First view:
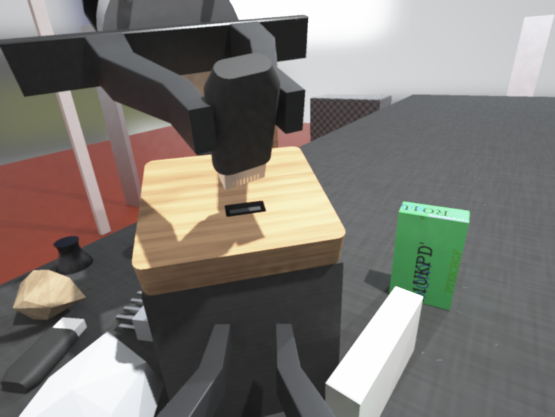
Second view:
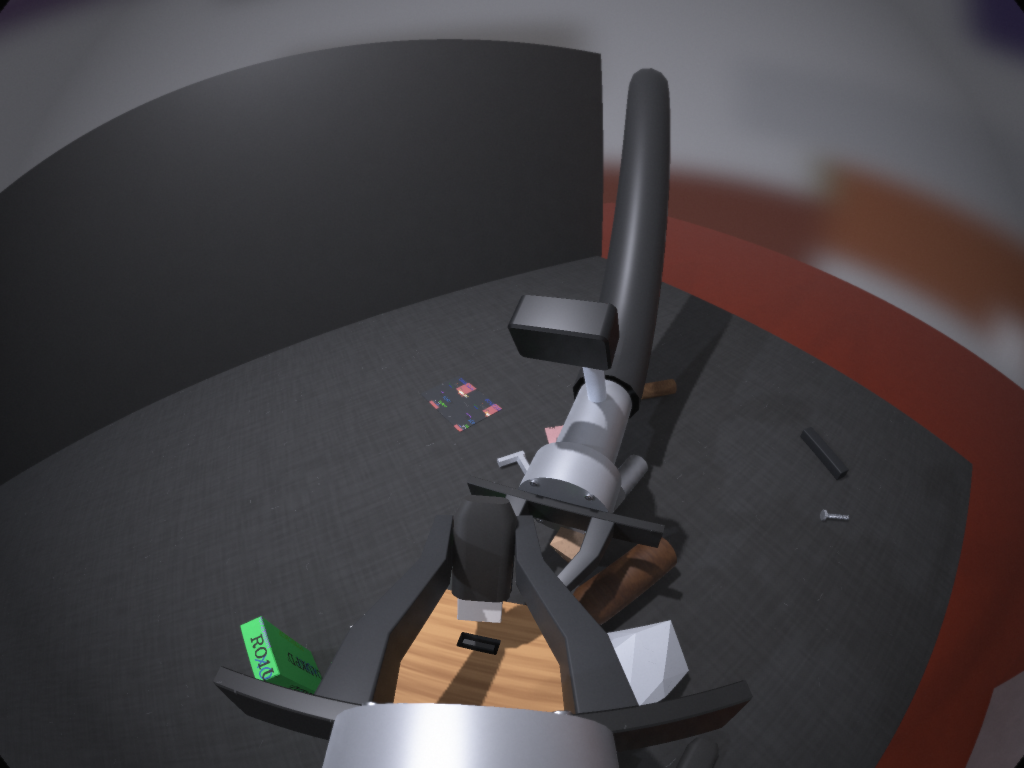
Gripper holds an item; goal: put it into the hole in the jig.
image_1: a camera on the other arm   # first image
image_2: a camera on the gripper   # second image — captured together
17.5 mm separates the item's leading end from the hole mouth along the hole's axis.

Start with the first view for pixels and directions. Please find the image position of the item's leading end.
[242, 176]
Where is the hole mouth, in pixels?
[245, 208]
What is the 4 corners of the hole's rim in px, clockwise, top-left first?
[224, 205], [263, 200], [266, 211], [226, 217]
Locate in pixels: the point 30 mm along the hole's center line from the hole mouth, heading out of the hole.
[241, 144]
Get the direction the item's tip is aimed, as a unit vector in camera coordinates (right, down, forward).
[-0.10, 0.51, 0.86]
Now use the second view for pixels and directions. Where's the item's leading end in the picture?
[479, 616]
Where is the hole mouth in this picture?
[478, 643]
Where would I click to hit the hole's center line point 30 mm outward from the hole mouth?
[474, 600]
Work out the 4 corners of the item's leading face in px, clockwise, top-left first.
[458, 609], [501, 612], [501, 623], [456, 620]
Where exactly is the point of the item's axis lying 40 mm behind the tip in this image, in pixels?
[485, 521]
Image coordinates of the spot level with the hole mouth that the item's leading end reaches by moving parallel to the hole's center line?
[481, 640]
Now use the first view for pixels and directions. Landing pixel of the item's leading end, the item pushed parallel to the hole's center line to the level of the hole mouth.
[244, 211]
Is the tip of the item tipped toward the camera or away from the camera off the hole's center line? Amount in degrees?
away, 20°
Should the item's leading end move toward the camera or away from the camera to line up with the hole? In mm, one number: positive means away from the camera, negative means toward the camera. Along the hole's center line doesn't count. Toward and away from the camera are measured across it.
2.0
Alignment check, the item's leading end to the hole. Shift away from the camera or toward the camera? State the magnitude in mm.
away, 2.0 mm
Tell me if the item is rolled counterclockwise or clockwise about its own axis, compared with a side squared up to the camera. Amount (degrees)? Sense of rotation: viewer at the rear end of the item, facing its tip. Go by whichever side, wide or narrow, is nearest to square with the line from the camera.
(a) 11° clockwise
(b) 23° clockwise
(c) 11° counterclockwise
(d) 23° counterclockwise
d
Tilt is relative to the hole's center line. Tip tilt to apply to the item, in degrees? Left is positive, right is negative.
-2°
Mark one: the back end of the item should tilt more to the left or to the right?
left
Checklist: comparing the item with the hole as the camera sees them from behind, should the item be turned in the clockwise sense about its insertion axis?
Yes
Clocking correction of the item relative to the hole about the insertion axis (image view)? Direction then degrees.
CW 14 deg
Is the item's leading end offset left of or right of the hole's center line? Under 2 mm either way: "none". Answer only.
none
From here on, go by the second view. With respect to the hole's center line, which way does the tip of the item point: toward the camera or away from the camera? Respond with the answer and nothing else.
toward
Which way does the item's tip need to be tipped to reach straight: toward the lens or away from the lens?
Away from the lens, by 19°.
